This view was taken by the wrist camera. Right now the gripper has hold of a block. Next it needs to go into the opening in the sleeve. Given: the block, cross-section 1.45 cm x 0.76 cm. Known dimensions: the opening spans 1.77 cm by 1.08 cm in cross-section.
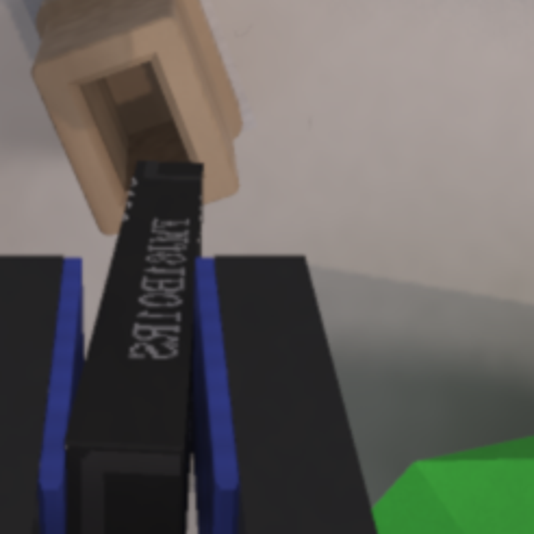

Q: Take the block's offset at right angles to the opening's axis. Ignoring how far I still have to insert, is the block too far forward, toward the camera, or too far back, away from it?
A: It's too far forward.

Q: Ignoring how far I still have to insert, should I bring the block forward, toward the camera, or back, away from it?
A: I should bring it back.

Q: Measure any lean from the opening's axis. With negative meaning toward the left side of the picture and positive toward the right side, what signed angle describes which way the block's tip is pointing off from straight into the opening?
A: +3.2°

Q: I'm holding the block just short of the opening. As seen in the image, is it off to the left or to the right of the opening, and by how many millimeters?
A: To the right, 4.5 mm

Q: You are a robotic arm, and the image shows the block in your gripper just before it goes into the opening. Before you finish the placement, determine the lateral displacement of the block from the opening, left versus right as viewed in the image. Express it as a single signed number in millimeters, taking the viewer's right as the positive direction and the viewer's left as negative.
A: +4.5 mm

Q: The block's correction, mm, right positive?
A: -4.5 mm

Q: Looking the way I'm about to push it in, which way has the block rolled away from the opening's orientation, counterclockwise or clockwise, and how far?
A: Clockwise, 21.0°.

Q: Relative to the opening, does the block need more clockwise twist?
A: No.

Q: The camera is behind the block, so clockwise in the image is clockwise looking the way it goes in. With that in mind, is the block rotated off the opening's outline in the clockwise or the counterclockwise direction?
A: It's rotated off in the clockwise direction.

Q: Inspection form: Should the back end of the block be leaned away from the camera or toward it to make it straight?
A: The back end should be leaned 6.4° away from the camera.

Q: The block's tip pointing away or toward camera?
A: away
